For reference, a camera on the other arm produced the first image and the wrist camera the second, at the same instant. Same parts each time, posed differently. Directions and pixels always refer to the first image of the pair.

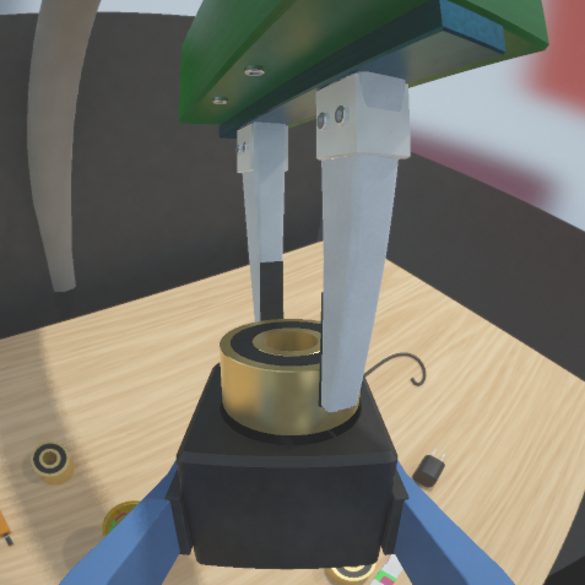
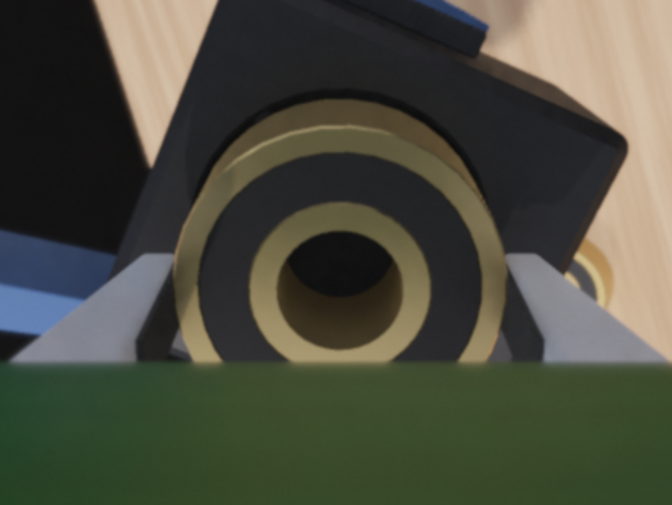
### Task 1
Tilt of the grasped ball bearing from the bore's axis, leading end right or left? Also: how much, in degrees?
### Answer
0°

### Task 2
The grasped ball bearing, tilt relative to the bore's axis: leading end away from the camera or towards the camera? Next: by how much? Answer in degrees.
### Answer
0°

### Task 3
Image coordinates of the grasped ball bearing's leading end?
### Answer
[291, 397]

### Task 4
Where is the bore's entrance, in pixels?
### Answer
[290, 404]

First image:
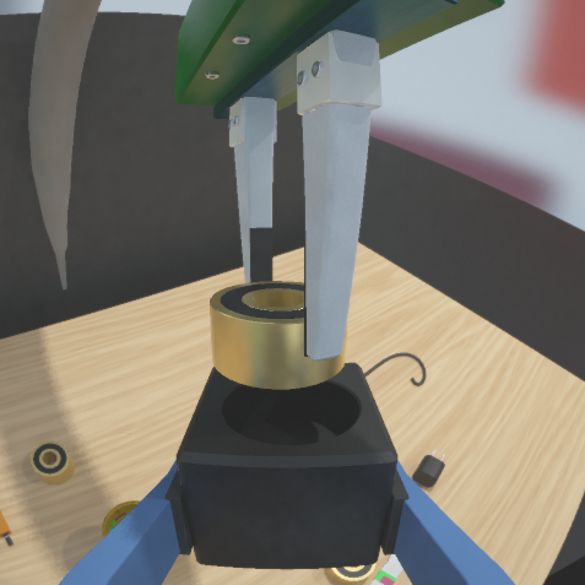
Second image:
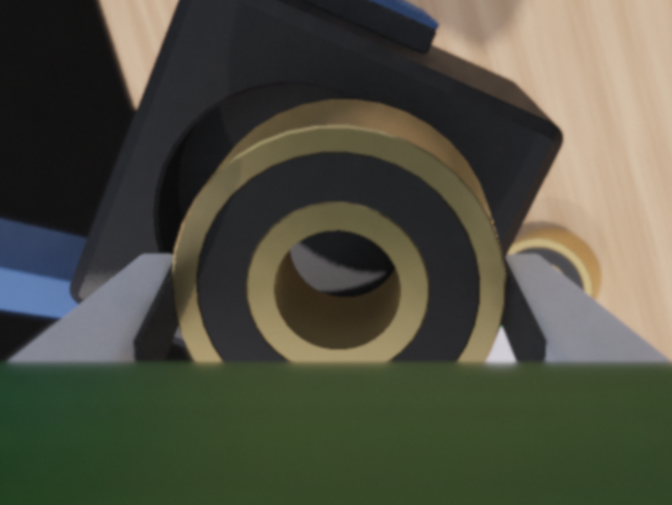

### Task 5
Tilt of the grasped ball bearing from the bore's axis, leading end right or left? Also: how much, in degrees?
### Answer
left, 1°

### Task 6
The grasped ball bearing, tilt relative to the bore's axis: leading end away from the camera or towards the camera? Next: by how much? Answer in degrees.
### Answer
away, 2°

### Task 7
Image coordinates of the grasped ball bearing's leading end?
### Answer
[278, 356]

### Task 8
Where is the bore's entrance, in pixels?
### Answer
[290, 404]

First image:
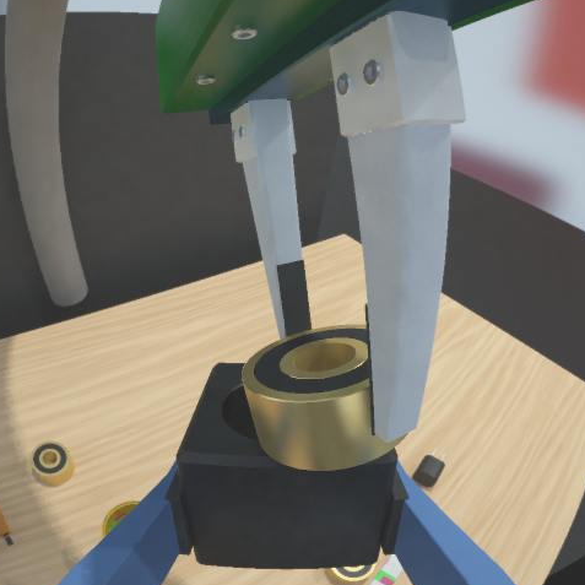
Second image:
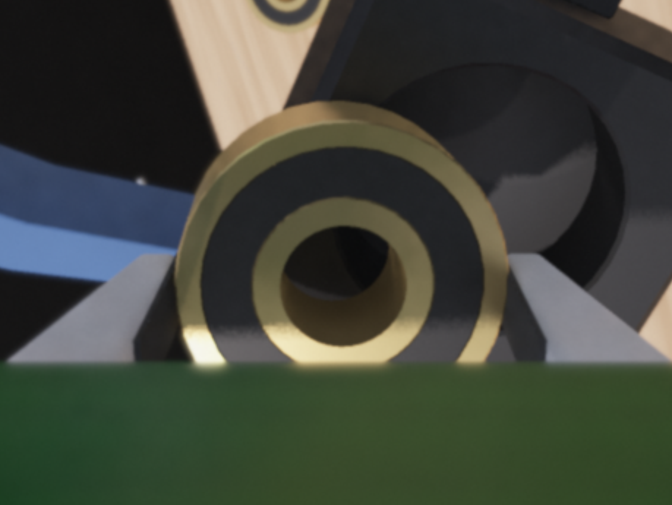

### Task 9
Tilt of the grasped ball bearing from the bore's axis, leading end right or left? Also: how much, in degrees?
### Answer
right, 11°

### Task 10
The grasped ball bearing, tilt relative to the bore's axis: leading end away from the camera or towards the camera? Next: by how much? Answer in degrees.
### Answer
away, 1°

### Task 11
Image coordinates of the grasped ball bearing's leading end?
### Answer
[335, 419]

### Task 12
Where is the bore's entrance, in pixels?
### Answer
[290, 404]

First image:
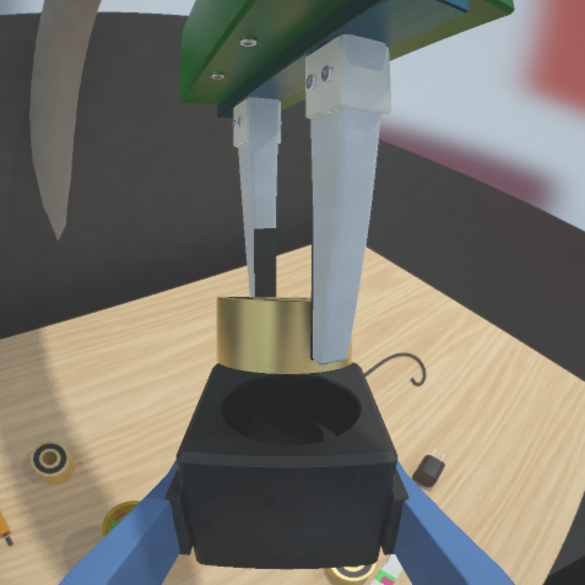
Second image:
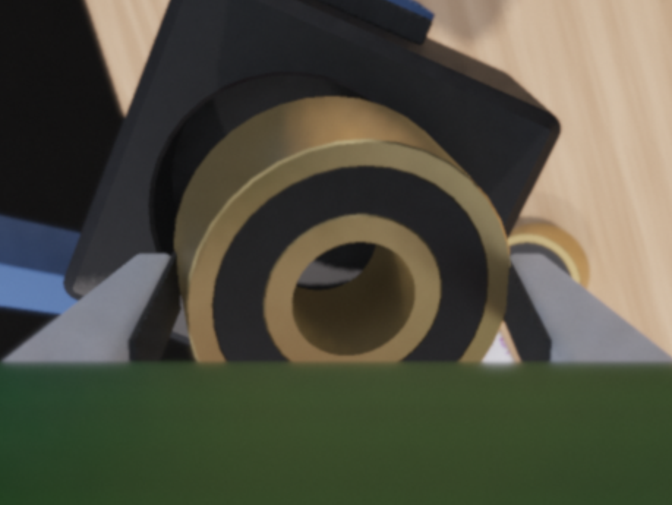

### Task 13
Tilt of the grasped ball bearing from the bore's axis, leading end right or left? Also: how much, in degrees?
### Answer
left, 1°

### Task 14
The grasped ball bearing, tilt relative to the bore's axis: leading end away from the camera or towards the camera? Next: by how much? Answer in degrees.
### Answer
towards, 14°

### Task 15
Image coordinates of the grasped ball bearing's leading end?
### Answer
[284, 359]

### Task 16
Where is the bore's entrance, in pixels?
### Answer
[290, 404]

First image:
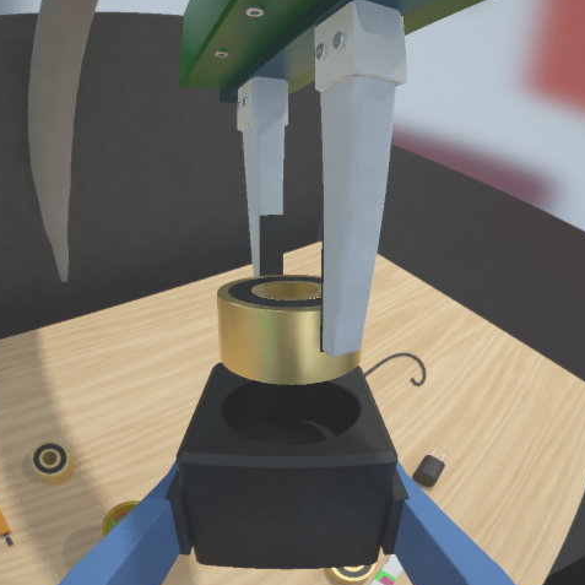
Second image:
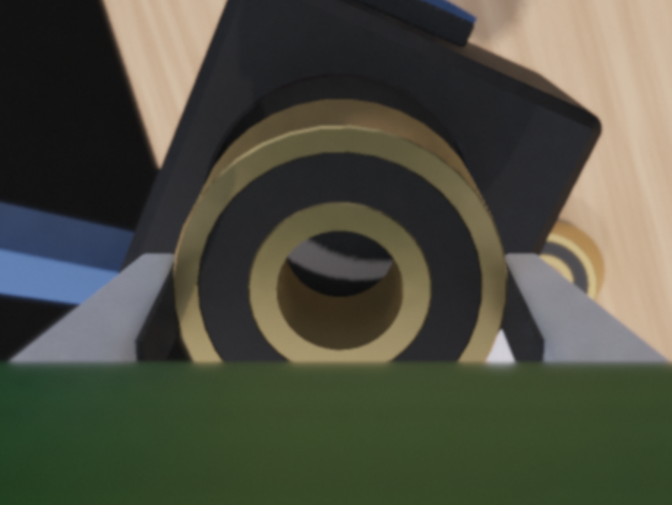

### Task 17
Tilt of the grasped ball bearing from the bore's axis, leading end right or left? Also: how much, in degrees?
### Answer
0°

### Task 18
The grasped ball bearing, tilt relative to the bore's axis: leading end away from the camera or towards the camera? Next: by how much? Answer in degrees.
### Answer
0°

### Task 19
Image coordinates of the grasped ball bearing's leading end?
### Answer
[290, 352]

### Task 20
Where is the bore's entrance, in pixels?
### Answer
[290, 404]

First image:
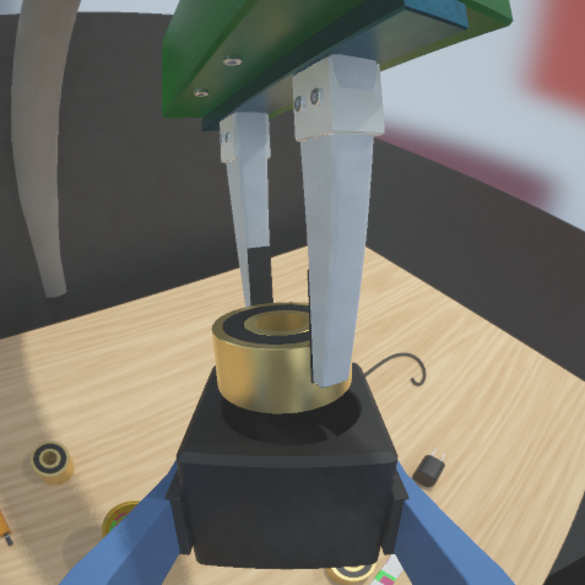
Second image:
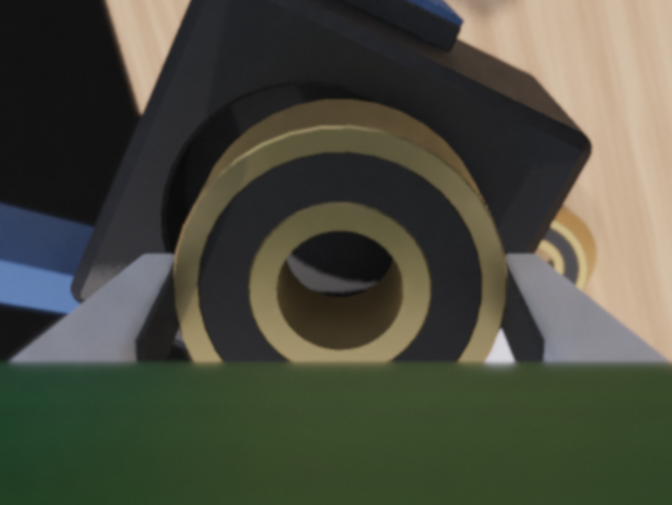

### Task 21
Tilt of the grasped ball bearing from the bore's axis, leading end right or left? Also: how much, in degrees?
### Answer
right, 3°

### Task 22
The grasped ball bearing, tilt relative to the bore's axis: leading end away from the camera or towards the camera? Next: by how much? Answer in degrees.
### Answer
away, 1°

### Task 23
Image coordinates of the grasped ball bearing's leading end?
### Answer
[284, 378]

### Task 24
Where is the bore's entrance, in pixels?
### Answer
[290, 404]
